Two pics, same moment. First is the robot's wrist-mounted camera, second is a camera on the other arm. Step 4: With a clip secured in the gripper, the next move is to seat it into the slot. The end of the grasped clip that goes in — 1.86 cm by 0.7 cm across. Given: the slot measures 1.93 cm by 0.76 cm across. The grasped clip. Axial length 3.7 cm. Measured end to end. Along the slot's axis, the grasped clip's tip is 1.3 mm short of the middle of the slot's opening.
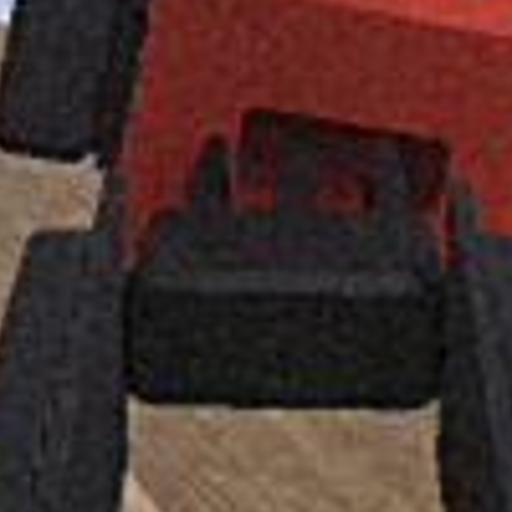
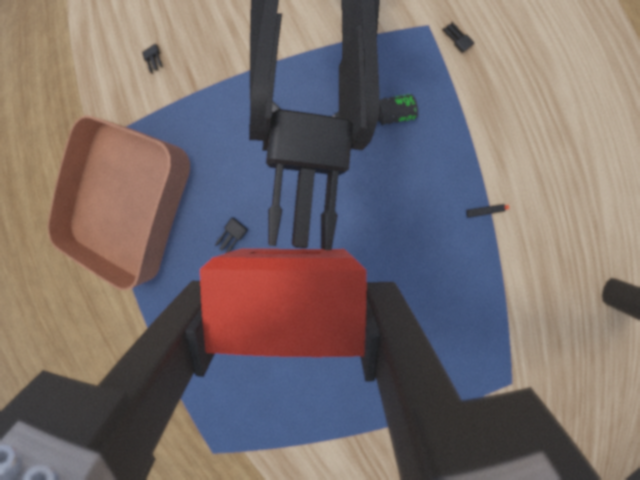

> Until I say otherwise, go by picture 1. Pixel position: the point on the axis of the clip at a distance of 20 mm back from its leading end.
(291,258)
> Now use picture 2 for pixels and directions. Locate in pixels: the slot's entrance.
(285,252)
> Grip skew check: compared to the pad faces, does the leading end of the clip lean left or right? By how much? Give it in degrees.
2 deg left
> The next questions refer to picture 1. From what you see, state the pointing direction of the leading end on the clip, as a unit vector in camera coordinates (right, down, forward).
[0.00, -0.14, 0.99]
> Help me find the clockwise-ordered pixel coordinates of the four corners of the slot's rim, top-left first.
(245,103), (453,141), (435,221), (227,184)
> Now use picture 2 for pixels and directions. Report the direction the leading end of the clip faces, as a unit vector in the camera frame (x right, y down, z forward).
[-0.09, 1.00, 0.04]
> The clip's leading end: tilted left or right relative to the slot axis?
left
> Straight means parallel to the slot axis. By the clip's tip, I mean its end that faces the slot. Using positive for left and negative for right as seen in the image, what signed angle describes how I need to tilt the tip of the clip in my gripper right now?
-5°
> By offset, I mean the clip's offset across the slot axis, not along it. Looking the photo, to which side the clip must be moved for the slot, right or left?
Left
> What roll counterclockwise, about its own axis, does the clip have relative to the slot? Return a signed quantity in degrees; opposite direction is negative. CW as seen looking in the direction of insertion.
11
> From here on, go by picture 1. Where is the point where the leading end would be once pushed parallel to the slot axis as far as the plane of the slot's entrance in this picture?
(299,170)
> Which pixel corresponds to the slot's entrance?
(341,163)
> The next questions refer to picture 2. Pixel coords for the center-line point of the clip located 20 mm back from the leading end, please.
(306,174)
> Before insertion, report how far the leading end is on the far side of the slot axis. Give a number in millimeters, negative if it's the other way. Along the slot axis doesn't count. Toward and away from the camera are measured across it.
1
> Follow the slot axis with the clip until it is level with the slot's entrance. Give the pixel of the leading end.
(299,252)
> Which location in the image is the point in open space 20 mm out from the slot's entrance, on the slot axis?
(285,178)
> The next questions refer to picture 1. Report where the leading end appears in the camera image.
(300,175)
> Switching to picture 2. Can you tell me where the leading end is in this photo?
(299,247)
